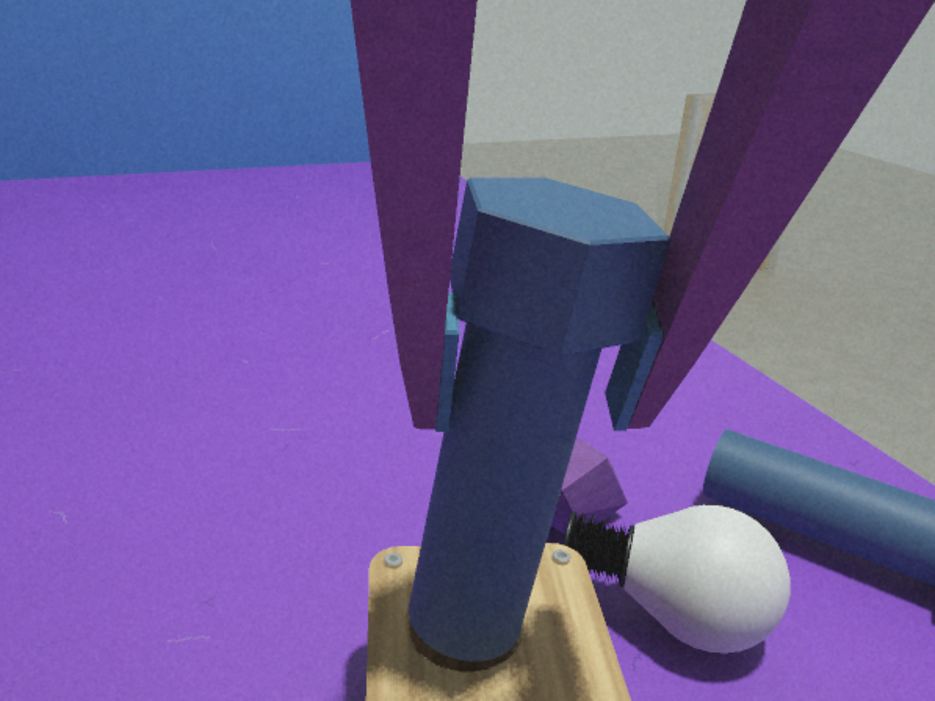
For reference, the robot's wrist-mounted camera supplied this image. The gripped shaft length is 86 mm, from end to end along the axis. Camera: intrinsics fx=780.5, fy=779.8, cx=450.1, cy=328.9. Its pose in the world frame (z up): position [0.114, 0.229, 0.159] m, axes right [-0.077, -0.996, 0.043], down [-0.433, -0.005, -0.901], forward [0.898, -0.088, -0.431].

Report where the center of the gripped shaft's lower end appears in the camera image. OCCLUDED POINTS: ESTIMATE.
(464, 615)

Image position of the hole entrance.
(464, 622)

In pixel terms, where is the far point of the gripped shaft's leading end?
(467, 575)

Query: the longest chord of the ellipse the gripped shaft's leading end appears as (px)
114 px

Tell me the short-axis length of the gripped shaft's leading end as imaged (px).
83 px

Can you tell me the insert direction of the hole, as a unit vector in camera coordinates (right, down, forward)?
[-0.04, 0.90, 0.43]

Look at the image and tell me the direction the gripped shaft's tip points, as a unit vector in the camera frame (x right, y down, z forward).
[-0.17, 0.89, 0.42]

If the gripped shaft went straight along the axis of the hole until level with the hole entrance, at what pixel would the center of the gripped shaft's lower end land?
(463, 637)

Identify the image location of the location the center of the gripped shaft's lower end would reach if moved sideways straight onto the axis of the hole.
(465, 600)

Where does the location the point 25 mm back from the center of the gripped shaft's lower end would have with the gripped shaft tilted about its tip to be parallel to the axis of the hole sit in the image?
(471, 516)

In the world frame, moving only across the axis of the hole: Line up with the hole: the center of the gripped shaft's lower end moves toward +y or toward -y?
-y

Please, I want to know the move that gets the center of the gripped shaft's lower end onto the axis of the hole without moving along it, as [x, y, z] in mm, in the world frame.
[4.0, -0.6, 0.0]

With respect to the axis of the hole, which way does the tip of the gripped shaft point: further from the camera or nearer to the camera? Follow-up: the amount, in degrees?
Nearer, 1°

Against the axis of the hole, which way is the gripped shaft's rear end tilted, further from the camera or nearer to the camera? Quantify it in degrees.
Further, 1°

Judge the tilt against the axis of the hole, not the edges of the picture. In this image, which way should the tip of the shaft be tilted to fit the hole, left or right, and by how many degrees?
Right, 7 degrees

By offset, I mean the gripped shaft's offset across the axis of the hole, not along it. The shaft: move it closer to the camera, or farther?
Farther

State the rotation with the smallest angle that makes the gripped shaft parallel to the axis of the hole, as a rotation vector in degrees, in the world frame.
[-8, 0, 0]
